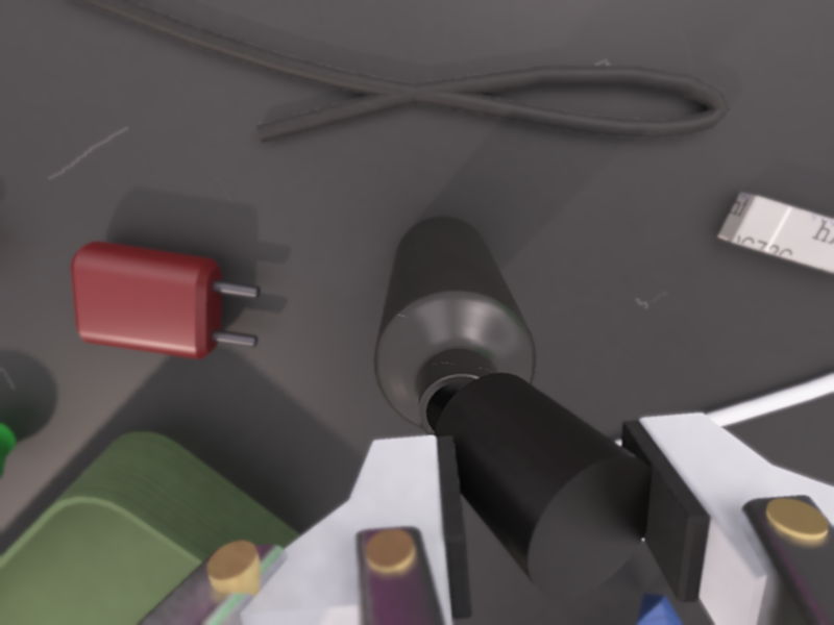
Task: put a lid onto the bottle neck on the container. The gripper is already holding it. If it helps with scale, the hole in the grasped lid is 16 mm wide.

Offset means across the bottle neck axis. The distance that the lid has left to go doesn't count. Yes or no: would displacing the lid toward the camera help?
No
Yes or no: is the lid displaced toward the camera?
Yes
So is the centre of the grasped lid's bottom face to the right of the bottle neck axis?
Yes
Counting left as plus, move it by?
3.9 mm
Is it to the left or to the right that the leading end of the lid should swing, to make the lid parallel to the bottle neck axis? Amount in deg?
25° right
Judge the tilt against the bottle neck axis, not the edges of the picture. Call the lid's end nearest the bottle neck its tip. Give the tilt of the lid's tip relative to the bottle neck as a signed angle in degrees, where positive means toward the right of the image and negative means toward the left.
-25°
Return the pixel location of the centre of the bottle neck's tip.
[460, 412]
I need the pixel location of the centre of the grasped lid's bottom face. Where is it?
[487, 428]
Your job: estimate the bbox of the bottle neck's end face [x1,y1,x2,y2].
[418, 374, 503, 447]
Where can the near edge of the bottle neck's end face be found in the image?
[454, 375]
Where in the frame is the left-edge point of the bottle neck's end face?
[419, 418]
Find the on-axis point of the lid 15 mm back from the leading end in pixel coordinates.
[548, 484]
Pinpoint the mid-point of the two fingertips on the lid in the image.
[537, 463]
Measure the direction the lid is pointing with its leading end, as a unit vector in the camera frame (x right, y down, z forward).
[-0.41, -0.29, 0.86]
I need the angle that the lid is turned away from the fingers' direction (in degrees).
24
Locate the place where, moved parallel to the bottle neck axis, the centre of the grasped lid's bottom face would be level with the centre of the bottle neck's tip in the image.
[480, 395]
